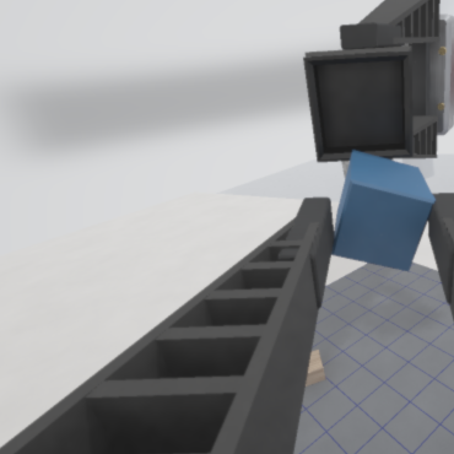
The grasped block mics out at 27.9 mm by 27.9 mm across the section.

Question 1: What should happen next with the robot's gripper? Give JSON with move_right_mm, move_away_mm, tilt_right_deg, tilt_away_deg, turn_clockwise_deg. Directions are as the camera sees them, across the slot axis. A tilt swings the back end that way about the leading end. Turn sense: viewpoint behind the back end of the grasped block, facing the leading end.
{"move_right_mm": -5.3, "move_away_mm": -32.2, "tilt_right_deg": -1, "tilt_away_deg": 1, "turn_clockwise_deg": -19}
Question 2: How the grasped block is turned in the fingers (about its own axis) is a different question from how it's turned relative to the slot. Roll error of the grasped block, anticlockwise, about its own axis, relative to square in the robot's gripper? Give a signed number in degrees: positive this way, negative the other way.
-18
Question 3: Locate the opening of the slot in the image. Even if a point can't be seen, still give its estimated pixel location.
(361, 110)
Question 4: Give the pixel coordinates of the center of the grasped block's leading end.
(376, 189)
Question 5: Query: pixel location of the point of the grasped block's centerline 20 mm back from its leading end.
(379, 208)
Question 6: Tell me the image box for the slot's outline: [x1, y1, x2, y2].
[312, 60, 405, 155]
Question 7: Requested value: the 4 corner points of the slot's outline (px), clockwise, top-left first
(312, 65), (404, 60), (405, 150), (323, 155)
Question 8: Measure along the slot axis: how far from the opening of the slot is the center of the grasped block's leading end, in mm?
Can't tell exactly when looking along the axis: probably 0 to 5 mm. A side view would help.
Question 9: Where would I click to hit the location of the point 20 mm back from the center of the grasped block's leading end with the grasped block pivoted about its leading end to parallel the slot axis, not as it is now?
(378, 208)
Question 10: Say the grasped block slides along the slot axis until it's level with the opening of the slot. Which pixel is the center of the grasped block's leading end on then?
(376, 188)
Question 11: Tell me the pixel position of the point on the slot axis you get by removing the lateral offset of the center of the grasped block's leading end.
(361, 110)
